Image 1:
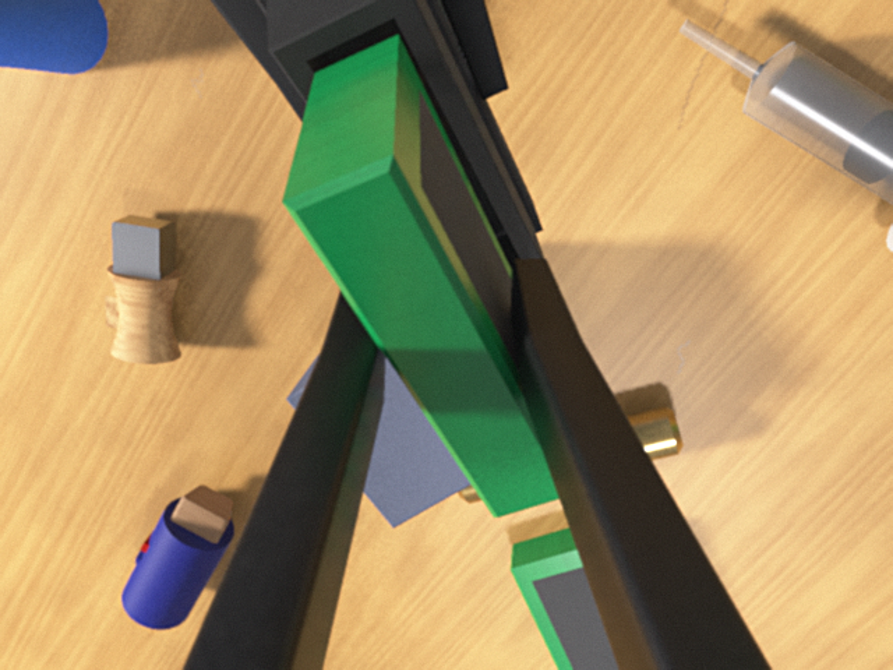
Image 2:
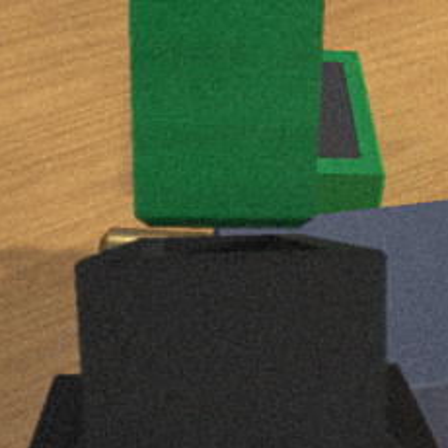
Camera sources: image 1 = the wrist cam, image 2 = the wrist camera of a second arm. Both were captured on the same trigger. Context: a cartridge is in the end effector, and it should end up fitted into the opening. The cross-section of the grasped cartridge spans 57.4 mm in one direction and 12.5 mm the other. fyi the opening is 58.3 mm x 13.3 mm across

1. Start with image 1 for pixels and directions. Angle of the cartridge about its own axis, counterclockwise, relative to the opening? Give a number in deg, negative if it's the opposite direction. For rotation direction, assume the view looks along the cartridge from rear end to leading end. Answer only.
0
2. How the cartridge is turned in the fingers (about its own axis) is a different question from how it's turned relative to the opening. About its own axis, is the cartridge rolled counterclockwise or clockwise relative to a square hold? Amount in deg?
Counterclockwise, 23°
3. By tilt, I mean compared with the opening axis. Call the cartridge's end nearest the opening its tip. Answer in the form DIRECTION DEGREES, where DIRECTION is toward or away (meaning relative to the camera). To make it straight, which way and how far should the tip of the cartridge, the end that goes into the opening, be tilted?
toward 13
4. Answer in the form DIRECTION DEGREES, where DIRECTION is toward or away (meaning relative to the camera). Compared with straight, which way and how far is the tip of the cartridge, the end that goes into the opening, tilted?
away 13
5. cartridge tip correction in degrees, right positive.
-5
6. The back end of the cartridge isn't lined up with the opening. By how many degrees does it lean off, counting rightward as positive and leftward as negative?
-5°
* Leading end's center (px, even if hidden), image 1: [444, 219]
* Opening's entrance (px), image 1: [435, 185]
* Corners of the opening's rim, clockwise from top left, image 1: [305, 61], [394, 17], [528, 274], [464, 300]
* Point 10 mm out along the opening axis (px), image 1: [446, 228]
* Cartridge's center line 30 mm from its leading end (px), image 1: [451, 344]
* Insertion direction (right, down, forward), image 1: [-0.18, -0.77, 0.62]
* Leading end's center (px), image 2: [219, 152]
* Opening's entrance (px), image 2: [222, 242]
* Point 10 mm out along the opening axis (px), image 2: [218, 132]
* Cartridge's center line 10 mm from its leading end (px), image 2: [220, 37]
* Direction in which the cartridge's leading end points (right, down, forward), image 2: [-0.02, 0.89, 0.45]
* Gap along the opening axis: 8.2 mm
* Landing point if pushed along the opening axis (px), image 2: [222, 242]
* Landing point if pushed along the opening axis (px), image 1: [436, 185]
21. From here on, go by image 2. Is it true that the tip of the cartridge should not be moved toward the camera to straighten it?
No
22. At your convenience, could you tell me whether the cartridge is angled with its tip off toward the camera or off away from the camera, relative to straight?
Away
